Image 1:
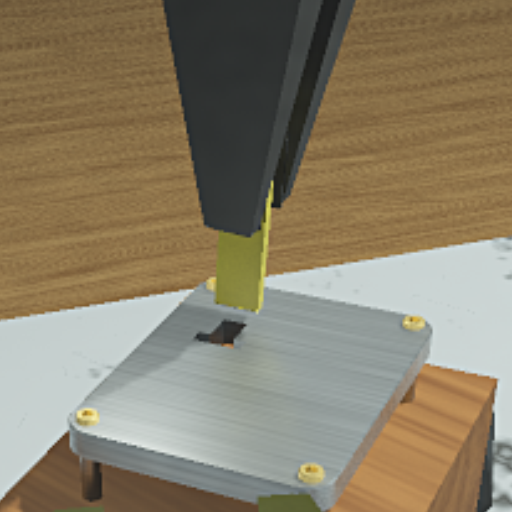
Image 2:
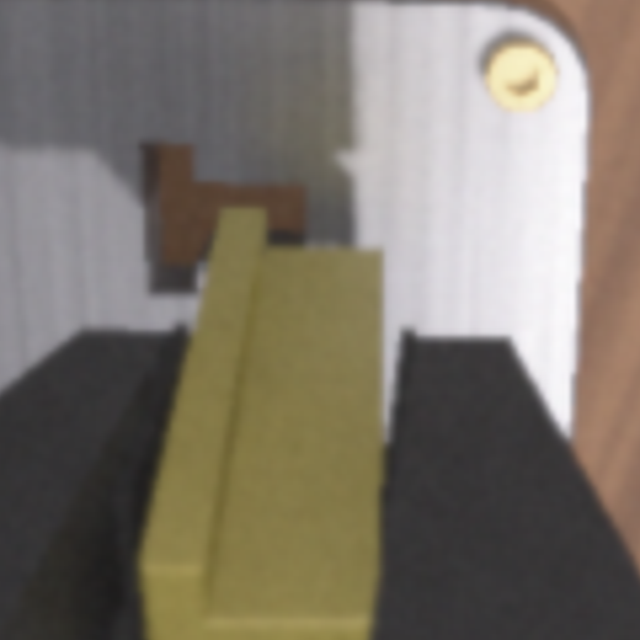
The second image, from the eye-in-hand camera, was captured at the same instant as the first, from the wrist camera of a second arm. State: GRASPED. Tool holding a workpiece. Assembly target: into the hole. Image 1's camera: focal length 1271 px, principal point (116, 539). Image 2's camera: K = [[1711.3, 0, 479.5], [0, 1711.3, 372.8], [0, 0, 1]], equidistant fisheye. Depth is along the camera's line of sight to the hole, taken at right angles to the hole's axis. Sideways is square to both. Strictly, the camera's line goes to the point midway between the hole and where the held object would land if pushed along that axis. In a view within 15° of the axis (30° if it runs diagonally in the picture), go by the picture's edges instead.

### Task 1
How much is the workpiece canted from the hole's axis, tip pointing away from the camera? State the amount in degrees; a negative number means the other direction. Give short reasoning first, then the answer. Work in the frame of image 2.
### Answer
If it were straight, the workpiece would be seen about 24° from end-on
It's seen about 24° from end-on
Its rear end leans 24 - 24 = 0°
Answer: 0
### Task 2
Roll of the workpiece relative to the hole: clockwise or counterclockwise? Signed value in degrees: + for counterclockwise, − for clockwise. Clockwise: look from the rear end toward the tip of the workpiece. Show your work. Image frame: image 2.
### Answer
Across its tip, its midline runs from (226, 281) to (384, 280)
Matched to the hole, that would run from (226, 280) to (384, 280)
So it's rolled about 1° counterclockwise
Answer: 1
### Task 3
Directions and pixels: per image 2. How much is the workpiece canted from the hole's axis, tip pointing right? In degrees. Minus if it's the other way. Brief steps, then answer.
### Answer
Tip at (305, 280)
30 mm back along its center line: (283, 482)
If it were straight, that would be at (250, 471)
The difference has a component of 34.7 px right
At about 16.44 px/mm, that's 34.7 / 16.44 = 2.1 mm
Its rear end leans asin(2.1 / 30) = 4° that way, so its tip points left
Answer: -4
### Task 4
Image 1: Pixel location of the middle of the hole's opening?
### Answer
(225, 333)
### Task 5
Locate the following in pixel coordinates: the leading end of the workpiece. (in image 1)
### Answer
(244, 299)
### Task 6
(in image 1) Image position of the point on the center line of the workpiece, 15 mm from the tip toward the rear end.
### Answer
(248, 245)
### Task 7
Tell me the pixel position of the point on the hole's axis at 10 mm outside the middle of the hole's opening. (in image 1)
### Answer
(226, 298)
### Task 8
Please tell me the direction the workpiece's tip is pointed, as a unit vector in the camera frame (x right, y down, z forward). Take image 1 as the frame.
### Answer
[-0.01, 0.82, 0.58]
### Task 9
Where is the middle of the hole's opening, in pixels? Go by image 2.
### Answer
(223, 222)
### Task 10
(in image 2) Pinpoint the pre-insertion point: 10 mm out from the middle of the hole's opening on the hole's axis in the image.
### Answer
(203, 269)
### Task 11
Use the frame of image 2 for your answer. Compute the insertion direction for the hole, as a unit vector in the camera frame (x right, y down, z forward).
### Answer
[0.02, -0.43, 0.90]
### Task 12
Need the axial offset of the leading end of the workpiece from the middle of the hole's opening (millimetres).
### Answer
6.7 mm
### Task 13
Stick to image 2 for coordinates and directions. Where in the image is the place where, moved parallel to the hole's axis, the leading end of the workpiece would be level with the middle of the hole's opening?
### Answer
(314, 248)
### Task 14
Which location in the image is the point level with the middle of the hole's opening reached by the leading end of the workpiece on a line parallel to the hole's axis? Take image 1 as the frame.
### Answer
(244, 322)
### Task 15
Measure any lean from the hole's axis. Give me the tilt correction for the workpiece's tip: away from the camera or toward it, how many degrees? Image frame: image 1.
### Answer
Away from the camera, 3°
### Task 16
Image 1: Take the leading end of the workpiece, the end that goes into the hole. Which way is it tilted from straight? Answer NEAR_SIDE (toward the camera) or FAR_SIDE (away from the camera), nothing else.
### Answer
NEAR_SIDE
